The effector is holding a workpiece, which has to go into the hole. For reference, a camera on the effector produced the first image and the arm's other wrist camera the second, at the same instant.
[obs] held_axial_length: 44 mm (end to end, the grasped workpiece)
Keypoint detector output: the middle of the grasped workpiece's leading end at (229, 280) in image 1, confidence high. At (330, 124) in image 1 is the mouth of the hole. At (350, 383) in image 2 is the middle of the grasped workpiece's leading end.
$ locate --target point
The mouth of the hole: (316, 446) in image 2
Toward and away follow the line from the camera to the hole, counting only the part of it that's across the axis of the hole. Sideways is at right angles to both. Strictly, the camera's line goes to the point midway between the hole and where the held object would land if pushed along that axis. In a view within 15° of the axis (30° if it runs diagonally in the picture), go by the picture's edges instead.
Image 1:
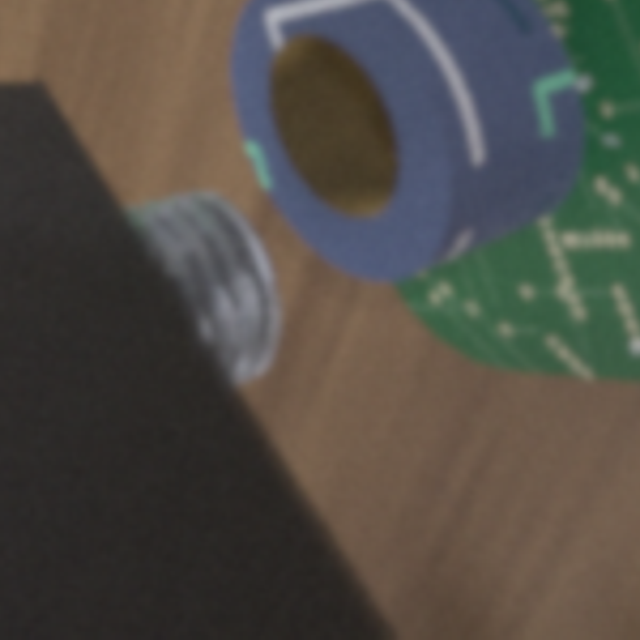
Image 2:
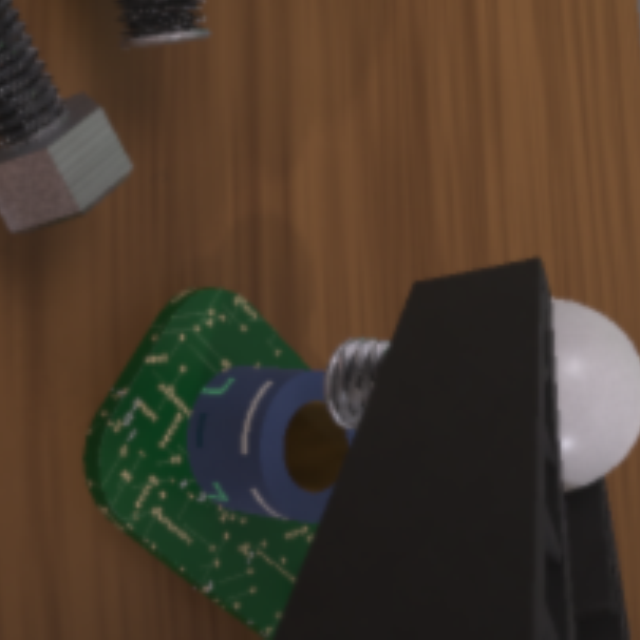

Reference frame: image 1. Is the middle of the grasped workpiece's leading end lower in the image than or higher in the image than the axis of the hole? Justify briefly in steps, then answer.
Leading end at (229, 280), hole at (330, 124)
Gap along the axis ≈ 9.7 mm
Pushed straight in, it lands at (319, 243)
Its miss has a component of 108.2 px toward the bottom of the picture
Scale that way ≈ 13.6 px/mm
Offset = 108.2 / 13.6 = 8.0 mm
Answer: lower

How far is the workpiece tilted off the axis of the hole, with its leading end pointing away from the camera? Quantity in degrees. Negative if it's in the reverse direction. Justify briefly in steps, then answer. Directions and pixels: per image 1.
Leading end at (229, 280)
10 mm back along its center line: (123, 308)
If it were straight, that would be at (127, 321)
The difference has a component of 0.0 px nearer to the camera
At about 6.37 px/mm, that's 0.0 / 6.37 = 0.0 mm
Its back end leans asin(0.0 / 10) = 0° that way
Answer: 0

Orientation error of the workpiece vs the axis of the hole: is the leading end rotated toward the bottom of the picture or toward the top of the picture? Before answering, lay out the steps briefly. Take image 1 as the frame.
Leading end at (229, 280)
10 mm back along its center line: (123, 308)
If it were straight, that would be at (127, 321)
The difference has a component of 13.4 px toward the top of the picture
At about 14.81 px/mm, that's 13.4 / 14.81 = 0.9 mm
Its back end leans asin(0.9 / 10) = 5° that way, so its leading end points toward the bottom of the picture
Answer: down

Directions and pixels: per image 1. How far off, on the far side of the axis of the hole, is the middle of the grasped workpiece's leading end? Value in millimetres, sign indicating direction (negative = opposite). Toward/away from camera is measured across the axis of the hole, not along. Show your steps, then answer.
Image 1: leading end at (229, 280), hole at (330, 124)
Image 2: leading end at (350, 383), hole at (316, 446)
Let g be the gap along the axis, d the offset away from image 1's camera, and s the offset downward in image 1
s ≈ 8.0 mm
In image 1 it looks 12.2 mm out along the axis: 0.78 g + 0.63 d - 0.03 s = 12.2
In image 2 it looks -9.9 mm across the axis (down is positive): -0.94 d - 0.34 s = -9.9
Solving: g = 9.8 mm, d = 7.6 mm
Answer: 7.6
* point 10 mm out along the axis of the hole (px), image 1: (234, 157)
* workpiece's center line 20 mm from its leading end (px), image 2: (473, 392)
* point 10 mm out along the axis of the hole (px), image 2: (369, 451)
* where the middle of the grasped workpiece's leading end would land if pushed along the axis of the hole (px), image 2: (299, 380)

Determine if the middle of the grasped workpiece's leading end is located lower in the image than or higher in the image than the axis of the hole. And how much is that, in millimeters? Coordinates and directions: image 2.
10.1 mm higher
